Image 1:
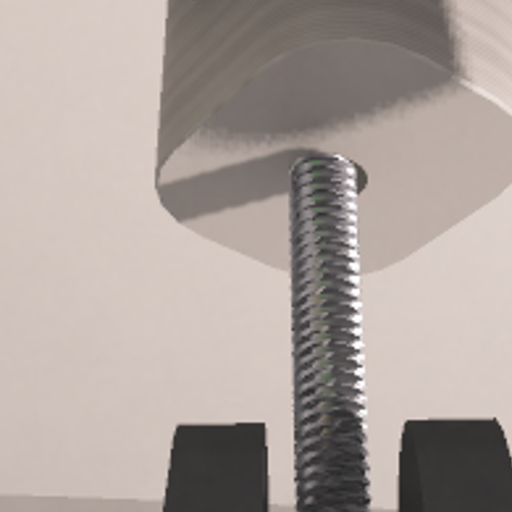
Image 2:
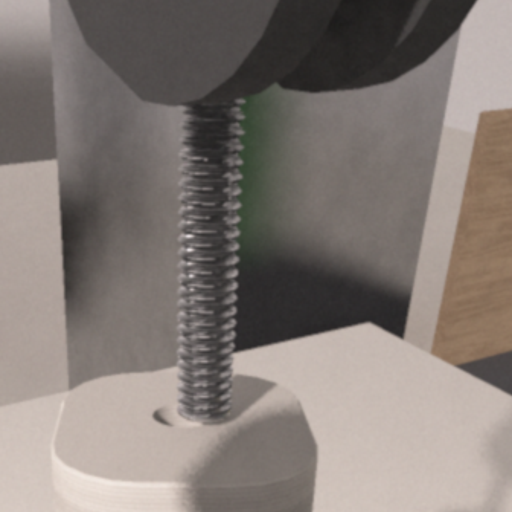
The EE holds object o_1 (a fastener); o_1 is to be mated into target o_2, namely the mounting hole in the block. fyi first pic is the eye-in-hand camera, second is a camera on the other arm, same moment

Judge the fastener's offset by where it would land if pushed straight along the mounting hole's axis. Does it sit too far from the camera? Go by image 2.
No.
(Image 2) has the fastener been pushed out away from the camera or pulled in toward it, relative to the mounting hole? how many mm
pulled in toward the camera, 1 mm
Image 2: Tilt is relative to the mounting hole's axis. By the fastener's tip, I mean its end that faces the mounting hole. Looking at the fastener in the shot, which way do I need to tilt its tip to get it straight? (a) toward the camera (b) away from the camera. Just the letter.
a
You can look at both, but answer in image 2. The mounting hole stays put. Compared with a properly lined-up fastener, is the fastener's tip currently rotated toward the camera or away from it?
The tip is rotated 2.7° away from the camera.
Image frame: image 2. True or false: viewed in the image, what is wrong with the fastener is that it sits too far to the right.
True
